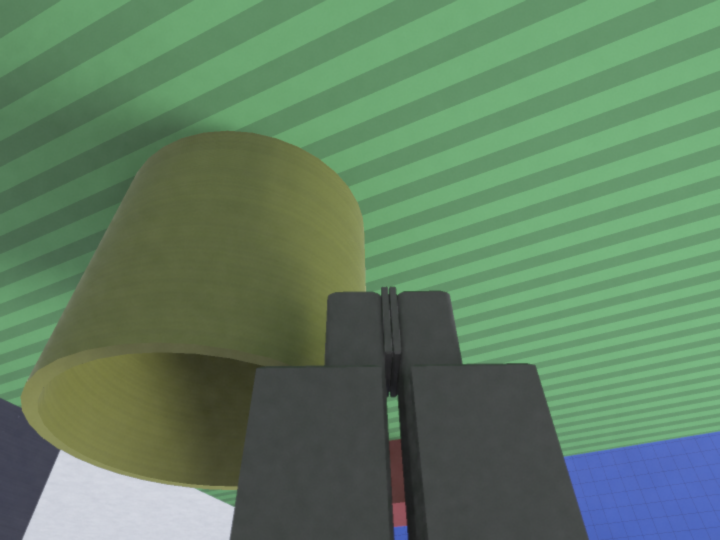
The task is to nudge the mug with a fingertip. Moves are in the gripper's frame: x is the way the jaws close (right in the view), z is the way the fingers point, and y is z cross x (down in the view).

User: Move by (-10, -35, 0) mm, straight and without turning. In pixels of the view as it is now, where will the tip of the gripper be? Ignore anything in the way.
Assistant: (337, 179)

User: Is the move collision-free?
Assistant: Yes.

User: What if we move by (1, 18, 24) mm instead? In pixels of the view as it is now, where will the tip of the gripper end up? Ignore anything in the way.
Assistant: (382, 283)

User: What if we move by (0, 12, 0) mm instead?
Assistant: (385, 342)

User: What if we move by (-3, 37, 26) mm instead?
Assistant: (367, 317)
